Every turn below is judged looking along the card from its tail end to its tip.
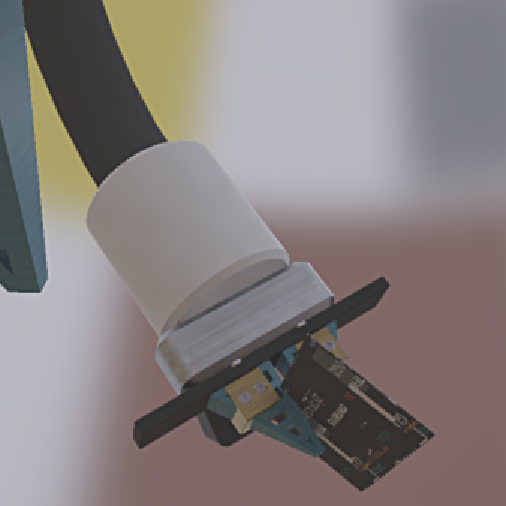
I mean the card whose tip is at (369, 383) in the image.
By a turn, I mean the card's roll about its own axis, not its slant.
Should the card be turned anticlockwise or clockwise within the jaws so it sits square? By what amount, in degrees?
Anticlockwise, 17 deg
